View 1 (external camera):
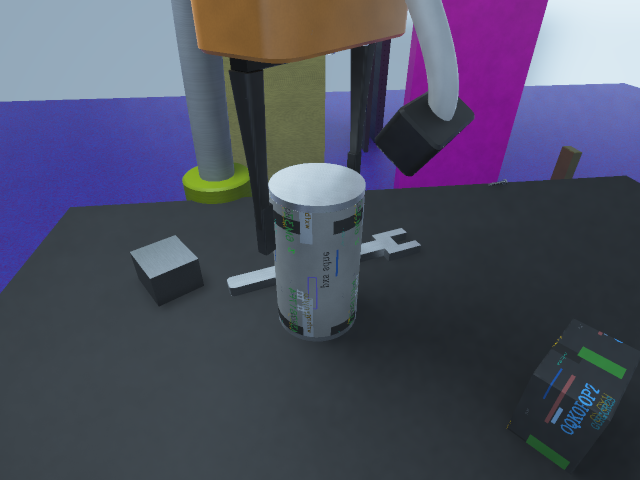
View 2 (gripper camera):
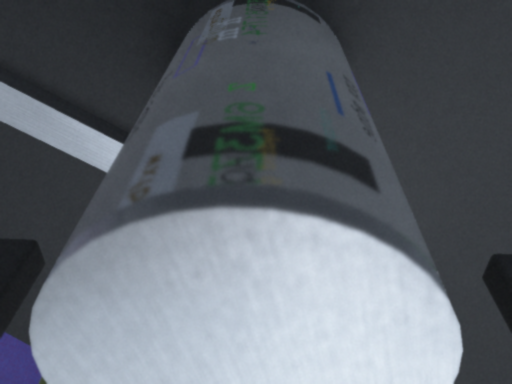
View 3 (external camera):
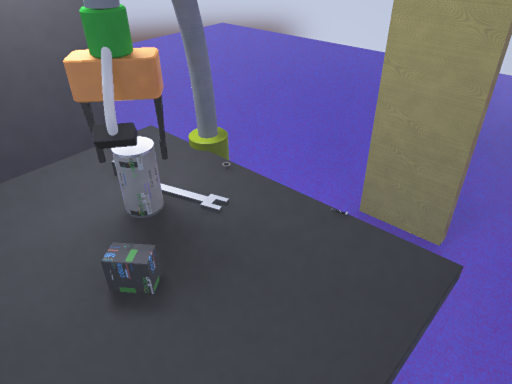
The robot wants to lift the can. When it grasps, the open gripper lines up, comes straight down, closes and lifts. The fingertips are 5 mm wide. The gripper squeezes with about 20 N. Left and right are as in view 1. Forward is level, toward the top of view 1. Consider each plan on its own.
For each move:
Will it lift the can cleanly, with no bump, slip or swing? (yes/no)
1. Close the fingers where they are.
yes
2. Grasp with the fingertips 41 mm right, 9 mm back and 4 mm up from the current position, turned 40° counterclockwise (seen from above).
no
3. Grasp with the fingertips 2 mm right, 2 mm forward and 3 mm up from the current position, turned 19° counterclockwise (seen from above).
yes
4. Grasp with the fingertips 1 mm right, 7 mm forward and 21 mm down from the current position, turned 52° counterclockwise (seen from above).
yes
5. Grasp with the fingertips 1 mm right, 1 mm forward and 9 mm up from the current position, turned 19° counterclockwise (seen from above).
yes
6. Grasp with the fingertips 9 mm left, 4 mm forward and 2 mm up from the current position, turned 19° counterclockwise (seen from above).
yes
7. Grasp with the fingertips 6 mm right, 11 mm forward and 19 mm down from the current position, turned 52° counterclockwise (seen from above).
yes
